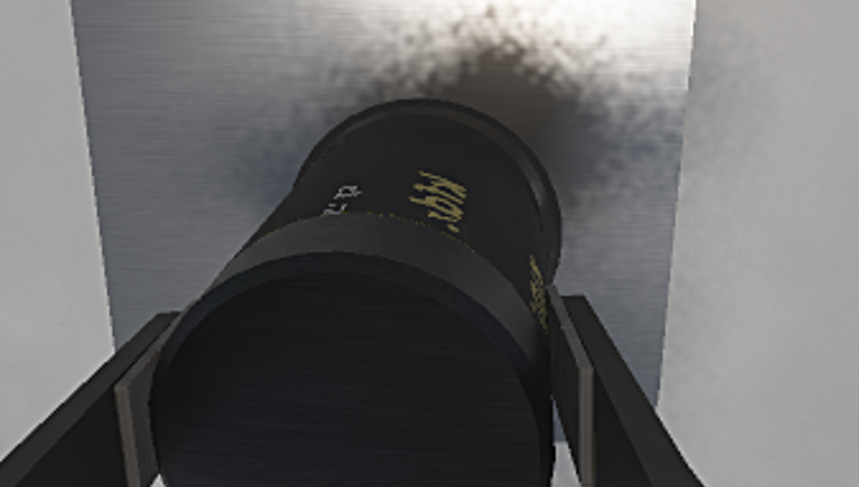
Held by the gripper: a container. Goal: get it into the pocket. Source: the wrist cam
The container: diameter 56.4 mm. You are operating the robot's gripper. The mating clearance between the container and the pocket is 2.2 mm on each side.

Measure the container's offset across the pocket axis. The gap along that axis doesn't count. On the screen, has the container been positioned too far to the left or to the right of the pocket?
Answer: It has been positioned too far to the left.
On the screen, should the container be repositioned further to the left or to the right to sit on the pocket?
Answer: It should be repositioned further to the right.
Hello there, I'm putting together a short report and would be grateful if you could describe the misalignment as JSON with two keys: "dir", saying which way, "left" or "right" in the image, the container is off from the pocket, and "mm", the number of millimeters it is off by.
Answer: {"dir": "left", "mm": 1.0}
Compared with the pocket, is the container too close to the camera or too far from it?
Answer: Too close
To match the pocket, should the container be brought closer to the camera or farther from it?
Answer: Farther
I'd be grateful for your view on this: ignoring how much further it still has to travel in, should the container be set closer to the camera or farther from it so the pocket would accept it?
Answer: farther
